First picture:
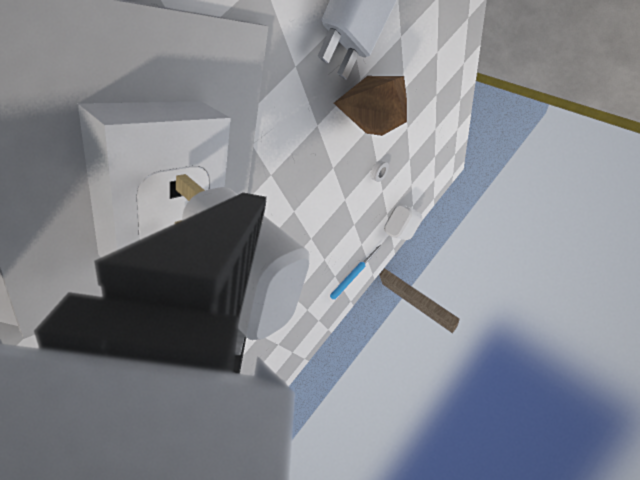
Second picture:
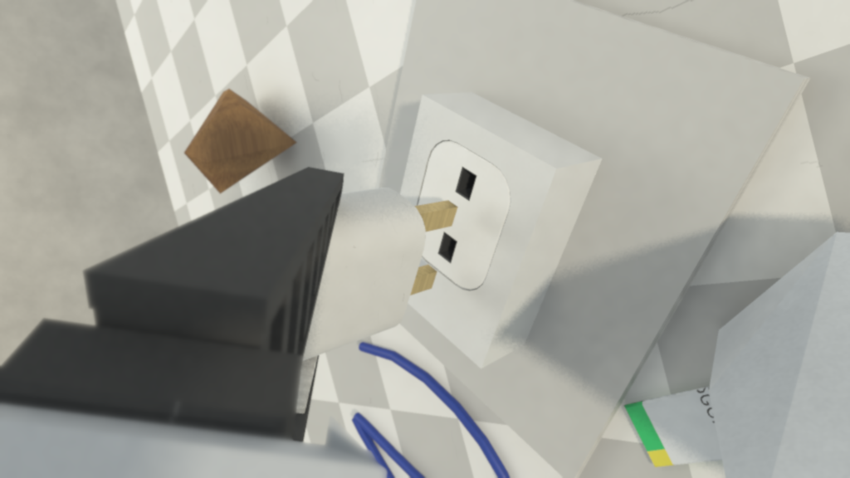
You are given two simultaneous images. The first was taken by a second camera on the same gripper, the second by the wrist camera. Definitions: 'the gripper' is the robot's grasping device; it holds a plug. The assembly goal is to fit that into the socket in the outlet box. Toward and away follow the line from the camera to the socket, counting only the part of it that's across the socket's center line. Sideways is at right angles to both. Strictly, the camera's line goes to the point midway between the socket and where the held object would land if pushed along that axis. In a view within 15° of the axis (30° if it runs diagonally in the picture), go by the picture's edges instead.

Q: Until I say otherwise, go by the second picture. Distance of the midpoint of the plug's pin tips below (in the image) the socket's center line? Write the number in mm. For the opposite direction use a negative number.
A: 7
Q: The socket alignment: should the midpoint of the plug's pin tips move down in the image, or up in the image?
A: up
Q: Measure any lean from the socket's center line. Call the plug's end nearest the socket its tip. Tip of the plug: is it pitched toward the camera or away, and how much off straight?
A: Away, 2°
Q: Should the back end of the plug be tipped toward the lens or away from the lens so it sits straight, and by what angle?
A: Away from the lens, 2°
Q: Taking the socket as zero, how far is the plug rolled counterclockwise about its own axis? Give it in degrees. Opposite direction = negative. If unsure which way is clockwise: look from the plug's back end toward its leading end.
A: 0
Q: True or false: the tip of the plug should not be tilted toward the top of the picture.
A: False
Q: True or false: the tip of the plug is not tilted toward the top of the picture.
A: True
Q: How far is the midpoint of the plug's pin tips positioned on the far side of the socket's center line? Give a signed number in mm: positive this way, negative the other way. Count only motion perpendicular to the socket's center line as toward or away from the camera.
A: 3
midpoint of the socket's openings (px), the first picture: (175, 211)
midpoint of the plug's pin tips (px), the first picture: (179, 204)
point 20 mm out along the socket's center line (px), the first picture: (201, 234)
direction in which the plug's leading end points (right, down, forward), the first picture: [-0.71, -0.54, 0.45]
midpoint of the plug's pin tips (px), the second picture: (441, 245)
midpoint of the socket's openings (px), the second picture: (456, 216)
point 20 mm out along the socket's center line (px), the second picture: (405, 230)
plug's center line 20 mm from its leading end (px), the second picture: (389, 258)
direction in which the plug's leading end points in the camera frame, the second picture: [0.71, -0.17, 0.68]
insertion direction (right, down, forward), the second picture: [0.72, -0.21, 0.66]
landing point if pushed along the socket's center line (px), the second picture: (455, 241)
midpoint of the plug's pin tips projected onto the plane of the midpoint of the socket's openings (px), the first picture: (171, 197)
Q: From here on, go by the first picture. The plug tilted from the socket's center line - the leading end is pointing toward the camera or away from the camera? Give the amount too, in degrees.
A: toward, 2°
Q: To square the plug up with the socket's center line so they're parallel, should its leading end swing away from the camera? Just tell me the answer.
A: yes
